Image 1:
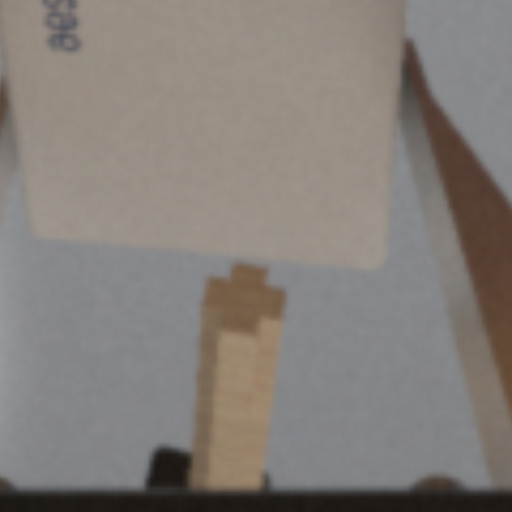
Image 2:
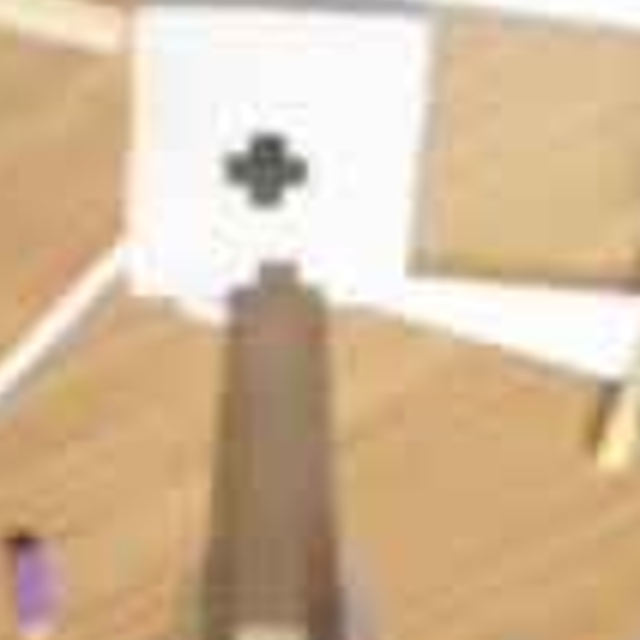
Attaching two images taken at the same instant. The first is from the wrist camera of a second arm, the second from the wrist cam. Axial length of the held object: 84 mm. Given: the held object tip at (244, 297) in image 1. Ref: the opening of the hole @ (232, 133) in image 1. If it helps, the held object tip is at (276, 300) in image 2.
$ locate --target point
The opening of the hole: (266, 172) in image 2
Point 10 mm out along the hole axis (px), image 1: (233, 179)
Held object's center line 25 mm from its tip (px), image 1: (236, 381)
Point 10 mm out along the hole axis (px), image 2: (267, 200)
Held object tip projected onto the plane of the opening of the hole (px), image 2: (271, 181)
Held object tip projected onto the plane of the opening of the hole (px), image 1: (242, 139)
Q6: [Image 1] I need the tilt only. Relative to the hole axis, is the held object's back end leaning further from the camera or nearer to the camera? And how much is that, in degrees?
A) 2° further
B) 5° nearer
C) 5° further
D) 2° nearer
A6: A
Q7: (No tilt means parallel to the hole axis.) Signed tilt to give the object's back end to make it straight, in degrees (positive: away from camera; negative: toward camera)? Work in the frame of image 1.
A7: -2°
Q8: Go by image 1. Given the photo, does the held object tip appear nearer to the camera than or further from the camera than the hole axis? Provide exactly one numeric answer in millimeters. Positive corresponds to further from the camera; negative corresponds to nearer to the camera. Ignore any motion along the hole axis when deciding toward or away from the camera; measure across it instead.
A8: -1.2
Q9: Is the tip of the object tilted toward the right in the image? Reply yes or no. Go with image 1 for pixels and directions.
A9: yes
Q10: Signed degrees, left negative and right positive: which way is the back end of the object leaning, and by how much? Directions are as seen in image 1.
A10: -4°
